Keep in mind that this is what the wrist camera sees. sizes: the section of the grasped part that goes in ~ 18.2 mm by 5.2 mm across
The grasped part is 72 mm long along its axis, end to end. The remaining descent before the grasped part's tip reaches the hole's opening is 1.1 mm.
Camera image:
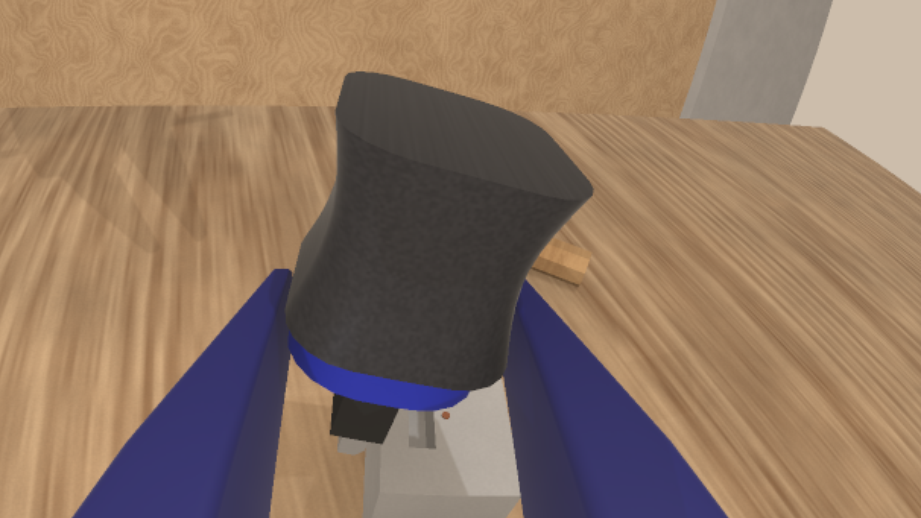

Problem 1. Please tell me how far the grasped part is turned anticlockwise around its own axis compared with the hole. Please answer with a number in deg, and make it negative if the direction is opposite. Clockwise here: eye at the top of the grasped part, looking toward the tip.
0
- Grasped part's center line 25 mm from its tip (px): (377, 351)
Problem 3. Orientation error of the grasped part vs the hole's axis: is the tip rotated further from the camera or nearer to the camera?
Nearer
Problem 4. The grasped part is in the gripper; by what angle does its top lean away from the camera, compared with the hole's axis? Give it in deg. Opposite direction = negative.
8
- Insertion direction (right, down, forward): [-0.14, 0.88, 0.46]
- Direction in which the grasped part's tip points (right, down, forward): [-0.28, 0.90, 0.34]
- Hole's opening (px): (421, 414)
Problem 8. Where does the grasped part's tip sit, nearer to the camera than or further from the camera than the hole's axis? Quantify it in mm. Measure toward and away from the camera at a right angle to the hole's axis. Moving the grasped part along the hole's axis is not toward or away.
10.4 mm nearer
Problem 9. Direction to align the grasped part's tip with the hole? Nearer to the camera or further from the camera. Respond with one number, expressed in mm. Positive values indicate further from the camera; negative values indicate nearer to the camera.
10.4
